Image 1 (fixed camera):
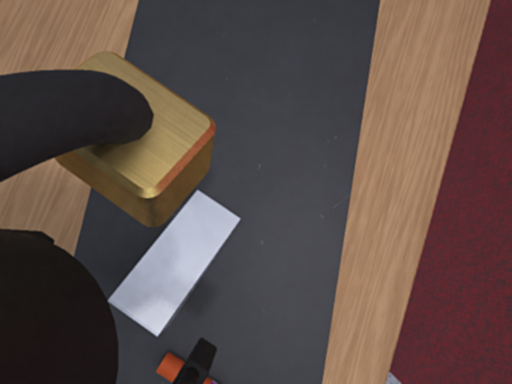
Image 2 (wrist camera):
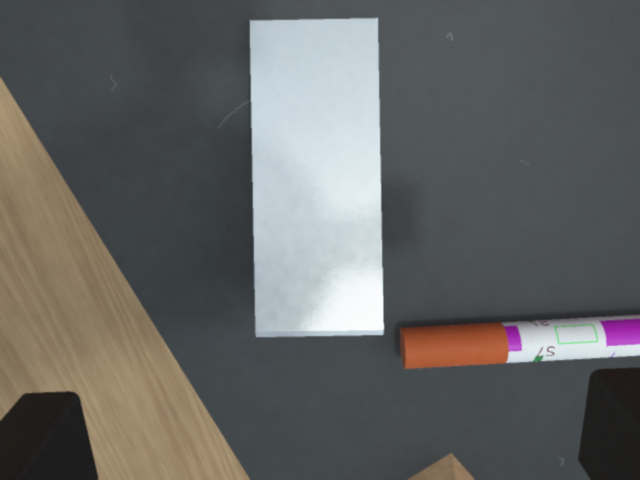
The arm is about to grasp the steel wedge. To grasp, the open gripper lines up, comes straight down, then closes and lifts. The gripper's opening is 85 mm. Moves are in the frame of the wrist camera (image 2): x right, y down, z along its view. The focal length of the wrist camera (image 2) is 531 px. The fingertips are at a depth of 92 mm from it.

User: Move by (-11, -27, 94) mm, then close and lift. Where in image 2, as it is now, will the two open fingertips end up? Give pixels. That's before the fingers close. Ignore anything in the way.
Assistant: (175, 259) and (418, 248)

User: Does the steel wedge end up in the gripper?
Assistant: Yes.

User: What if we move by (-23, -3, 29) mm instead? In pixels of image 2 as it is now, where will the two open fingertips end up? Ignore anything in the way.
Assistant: (44, 377) and (418, 362)

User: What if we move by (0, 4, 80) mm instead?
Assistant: (197, 357) and (459, 345)

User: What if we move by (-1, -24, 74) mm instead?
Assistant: (190, 272) and (461, 260)

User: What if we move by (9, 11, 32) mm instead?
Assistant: (189, 434) and (555, 420)
